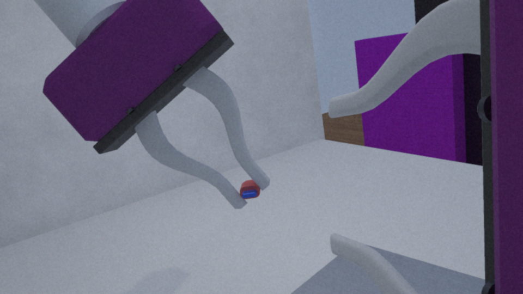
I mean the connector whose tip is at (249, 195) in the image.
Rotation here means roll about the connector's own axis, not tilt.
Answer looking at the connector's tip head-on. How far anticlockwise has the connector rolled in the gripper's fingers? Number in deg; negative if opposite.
-31

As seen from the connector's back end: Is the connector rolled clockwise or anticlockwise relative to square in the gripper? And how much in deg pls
anticlockwise, 31°

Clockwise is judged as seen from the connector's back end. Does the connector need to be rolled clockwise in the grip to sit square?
yes

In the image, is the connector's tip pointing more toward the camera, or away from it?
toward

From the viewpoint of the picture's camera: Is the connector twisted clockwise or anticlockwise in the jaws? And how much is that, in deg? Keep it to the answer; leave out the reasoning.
clockwise, 31°
